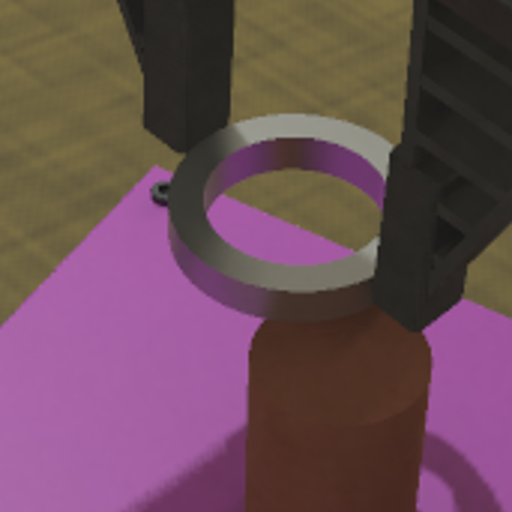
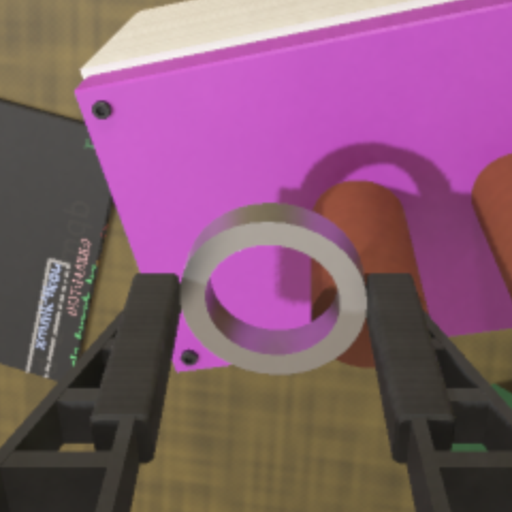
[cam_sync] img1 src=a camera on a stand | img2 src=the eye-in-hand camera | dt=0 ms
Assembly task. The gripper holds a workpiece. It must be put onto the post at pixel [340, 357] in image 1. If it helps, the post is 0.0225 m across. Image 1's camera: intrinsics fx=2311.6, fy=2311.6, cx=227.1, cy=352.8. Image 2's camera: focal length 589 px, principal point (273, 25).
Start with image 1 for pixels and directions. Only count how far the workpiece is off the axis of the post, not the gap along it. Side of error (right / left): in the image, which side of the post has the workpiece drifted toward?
Left
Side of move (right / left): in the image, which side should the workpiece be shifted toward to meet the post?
Right
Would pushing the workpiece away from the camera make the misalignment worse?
Yes
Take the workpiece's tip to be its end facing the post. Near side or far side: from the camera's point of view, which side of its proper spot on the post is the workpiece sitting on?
Far side
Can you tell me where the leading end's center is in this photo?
(295, 232)
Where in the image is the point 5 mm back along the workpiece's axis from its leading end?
(296, 203)
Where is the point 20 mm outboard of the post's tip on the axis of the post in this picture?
(348, 239)
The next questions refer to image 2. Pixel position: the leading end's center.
(274, 278)
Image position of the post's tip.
(369, 322)
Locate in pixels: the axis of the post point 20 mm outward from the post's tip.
(380, 422)
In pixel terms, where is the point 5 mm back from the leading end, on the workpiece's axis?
(272, 298)
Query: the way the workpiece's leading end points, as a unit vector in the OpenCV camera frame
[0.07, -0.31, 0.95]
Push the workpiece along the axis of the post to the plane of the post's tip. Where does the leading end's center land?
(275, 271)
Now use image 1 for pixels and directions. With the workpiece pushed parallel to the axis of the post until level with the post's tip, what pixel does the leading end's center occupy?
(295, 242)
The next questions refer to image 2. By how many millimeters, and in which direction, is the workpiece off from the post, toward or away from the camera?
11.3 mm toward the camera
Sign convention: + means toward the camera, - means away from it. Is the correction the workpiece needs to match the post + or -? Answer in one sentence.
The correction is -.
